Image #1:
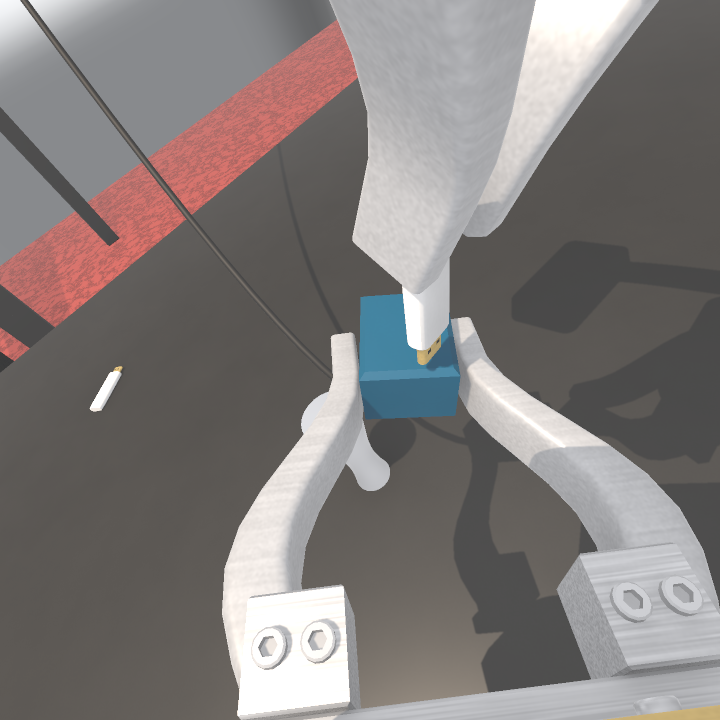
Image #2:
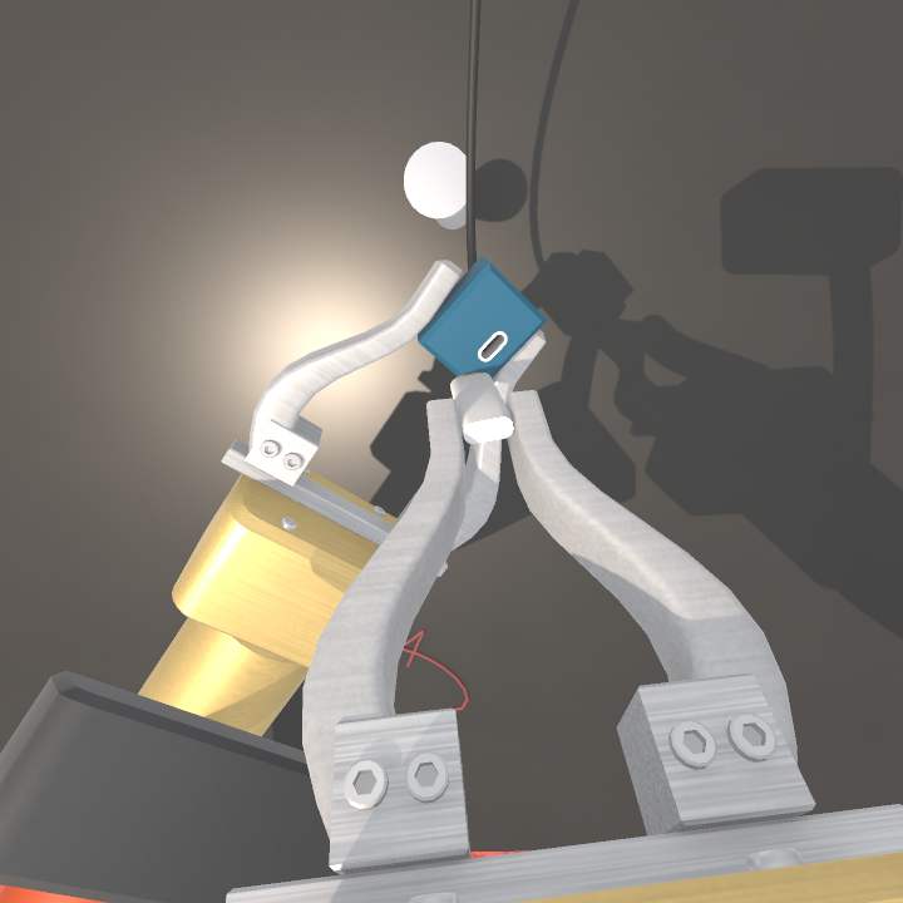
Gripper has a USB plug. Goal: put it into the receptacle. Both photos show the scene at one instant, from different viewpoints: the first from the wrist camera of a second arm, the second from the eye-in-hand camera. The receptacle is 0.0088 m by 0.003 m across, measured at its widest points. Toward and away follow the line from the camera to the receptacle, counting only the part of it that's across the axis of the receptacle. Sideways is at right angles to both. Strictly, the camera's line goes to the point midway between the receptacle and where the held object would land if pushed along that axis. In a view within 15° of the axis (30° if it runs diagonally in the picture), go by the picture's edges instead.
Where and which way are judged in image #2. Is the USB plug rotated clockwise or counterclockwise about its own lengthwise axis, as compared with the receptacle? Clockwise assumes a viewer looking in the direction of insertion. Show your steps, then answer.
Across its leading end, its midline runs from (455, 380) to (482, 375)
Matched to the receptacle, that would run from (459, 387) to (478, 367)
So it's rolled about 37° clockwise
Final answer: Clockwise
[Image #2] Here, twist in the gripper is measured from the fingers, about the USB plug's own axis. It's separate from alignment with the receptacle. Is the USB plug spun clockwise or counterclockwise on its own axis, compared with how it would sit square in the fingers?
Counterclockwise
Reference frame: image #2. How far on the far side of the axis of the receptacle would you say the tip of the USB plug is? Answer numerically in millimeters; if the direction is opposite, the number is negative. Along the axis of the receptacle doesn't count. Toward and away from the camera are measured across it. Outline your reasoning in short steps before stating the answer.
Image #2: leading end at (468, 377), receptacle at (492, 346)
Image #1: leading end at (429, 353), receptacle at (425, 331)
Let g be the gap along the axis, d the offset away from image #2's camera, and s the offset to the right in image #2
s ≈ -10.4 mm
In image #2 it looks 4.2 mm out along the axis: 0.29 g + 0.95 d + 0.1 s = 4.2
In image #1 it looks -5.3 mm out along the axis: 0.69 g - 0.2 d + 0.7 s = -5.3
Solving: g = 4.1 mm, d = 4.3 mm
Final answer: 4.3
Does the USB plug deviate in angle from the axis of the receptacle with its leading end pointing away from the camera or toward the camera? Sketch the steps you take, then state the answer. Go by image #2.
If it were straight, the USB plug would be seen about 19° from end-on
It's seen about 16° from end-on
Its rear end leans 19 - 16 = 3° toward the camera, so its leading end points away from the camera
Final answer: Away
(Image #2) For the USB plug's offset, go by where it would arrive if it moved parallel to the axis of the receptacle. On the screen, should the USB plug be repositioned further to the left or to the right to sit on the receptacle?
It should be repositioned further to the right.
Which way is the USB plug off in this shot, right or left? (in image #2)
It's off to the left.
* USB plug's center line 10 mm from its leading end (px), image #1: (428, 323)
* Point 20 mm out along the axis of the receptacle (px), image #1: (426, 270)
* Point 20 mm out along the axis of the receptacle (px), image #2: (503, 365)
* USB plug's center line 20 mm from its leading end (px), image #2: (475, 396)
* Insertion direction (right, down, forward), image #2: [-0.08, -0.43, 0.90]
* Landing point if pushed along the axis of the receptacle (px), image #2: (467, 373)
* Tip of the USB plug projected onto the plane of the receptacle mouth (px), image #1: (429, 364)
